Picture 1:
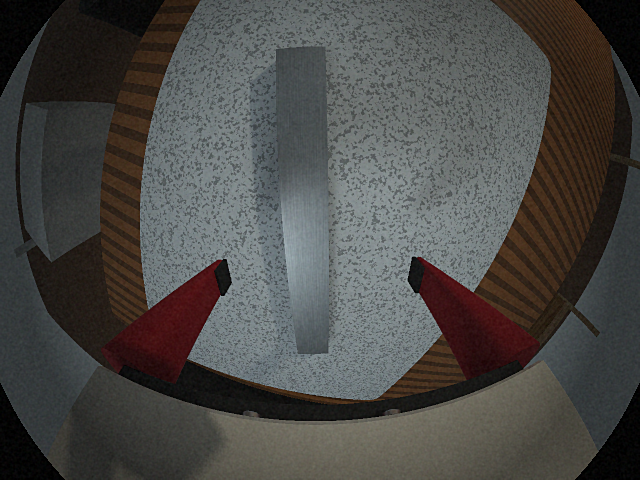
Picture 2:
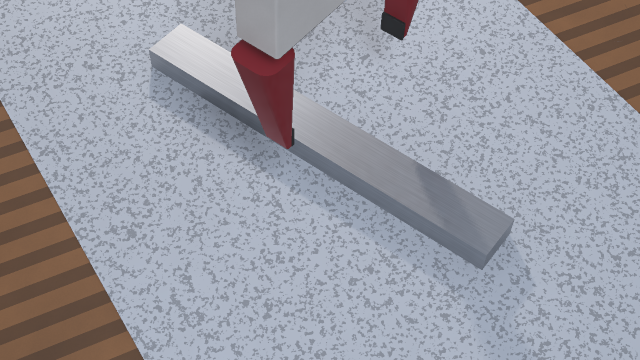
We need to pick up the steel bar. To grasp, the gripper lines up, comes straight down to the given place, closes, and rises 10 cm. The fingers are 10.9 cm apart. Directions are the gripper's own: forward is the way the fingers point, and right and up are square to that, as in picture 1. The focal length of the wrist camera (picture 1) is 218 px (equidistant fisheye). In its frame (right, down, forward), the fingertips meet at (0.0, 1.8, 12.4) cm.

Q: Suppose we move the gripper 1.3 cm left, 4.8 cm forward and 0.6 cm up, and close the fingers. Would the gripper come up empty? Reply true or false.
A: false
